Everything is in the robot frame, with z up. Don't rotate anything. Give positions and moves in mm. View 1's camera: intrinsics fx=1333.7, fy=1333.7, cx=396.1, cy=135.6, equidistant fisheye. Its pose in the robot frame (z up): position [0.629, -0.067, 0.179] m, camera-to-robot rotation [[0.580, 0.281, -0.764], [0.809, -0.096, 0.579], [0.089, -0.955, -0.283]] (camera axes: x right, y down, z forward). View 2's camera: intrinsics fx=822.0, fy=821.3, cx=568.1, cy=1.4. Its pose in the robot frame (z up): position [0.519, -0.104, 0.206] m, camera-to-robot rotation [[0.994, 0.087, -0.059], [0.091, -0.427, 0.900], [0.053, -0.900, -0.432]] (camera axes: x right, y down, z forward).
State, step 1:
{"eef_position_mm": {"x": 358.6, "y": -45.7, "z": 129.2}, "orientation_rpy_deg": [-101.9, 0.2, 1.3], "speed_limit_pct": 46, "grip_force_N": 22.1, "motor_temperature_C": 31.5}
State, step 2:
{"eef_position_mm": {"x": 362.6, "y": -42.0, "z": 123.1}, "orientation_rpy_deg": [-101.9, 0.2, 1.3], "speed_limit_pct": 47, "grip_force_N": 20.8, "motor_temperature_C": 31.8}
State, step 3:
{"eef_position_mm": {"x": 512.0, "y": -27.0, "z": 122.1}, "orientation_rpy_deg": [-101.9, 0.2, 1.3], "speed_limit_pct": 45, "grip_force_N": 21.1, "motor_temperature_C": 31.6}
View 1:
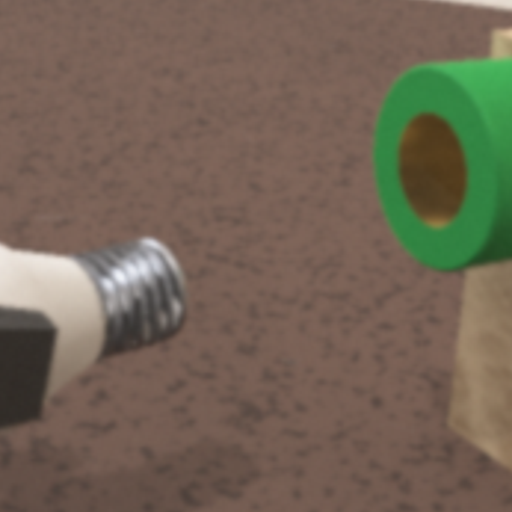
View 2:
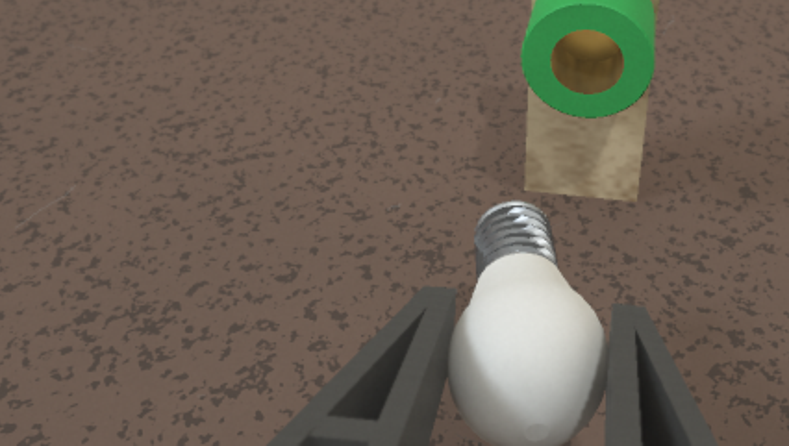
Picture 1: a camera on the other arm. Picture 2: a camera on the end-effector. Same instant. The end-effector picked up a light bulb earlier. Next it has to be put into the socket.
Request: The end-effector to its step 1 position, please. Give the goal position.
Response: {"x": 358.6, "y": -45.7, "z": 129.2}
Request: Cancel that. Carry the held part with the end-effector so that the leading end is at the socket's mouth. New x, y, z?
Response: {"x": 520.6, "y": 3.4, "z": 135.4}
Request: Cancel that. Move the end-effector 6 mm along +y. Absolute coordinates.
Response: {"x": 512.0, "y": -21.0, "z": 122.1}
